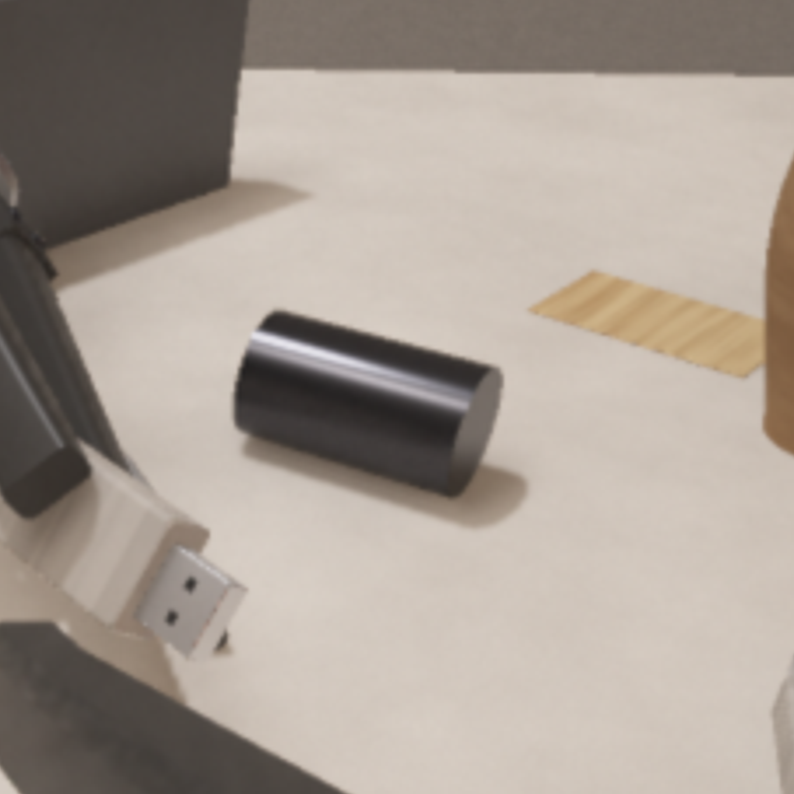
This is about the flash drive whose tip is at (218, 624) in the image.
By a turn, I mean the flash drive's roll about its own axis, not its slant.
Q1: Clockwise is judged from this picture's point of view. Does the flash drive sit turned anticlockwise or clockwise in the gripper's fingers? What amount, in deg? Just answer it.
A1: 18 deg anticlockwise
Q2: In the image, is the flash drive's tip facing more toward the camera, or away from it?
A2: Toward
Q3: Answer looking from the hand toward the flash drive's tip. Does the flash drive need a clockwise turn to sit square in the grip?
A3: No
